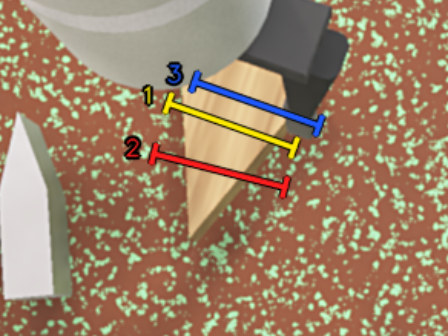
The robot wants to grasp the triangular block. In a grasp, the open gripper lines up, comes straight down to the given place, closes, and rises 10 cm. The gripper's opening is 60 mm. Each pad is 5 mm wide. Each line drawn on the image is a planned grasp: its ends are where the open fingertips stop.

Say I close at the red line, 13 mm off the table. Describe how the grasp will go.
It's held firmly, and lifts cleanly.
